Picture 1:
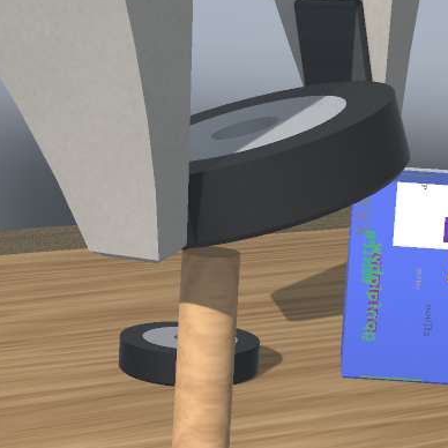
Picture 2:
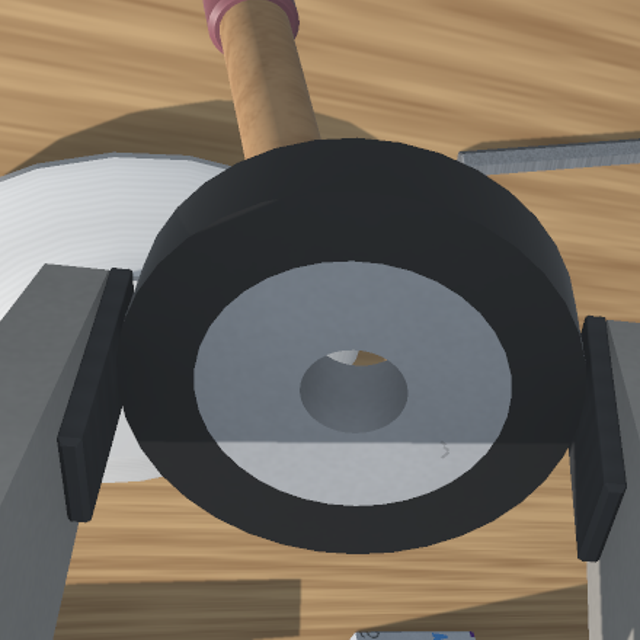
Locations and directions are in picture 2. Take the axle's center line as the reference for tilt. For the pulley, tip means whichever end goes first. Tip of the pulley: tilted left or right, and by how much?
Right by 12°

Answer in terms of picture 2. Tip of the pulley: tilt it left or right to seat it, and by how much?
Left by 12°

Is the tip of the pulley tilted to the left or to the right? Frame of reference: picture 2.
The tip is tilted to the right.

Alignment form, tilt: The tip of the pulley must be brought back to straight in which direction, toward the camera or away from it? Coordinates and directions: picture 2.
The tip must be brought back 15° toward the camera.

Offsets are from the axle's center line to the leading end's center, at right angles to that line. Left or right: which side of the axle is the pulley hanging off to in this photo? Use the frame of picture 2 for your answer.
right

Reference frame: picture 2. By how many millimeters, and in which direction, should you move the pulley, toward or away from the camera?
6 mm toward the camera

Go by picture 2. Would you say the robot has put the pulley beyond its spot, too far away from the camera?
Yes

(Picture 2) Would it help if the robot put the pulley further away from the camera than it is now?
No
